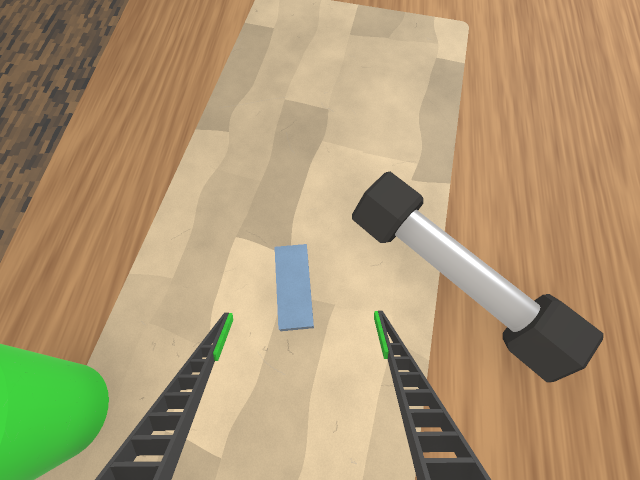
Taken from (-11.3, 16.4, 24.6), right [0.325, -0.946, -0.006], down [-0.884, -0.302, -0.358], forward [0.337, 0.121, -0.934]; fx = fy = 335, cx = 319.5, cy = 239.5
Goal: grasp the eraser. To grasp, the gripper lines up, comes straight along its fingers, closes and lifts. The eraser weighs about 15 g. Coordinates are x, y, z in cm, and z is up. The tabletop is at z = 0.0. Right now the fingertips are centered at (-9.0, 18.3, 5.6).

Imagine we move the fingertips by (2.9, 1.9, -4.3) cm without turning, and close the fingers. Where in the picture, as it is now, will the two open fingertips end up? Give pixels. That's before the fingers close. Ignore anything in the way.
(240, 276) and (350, 275)

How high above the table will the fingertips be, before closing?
1.3 cm

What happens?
It's held firmly, and lifts cleanly.
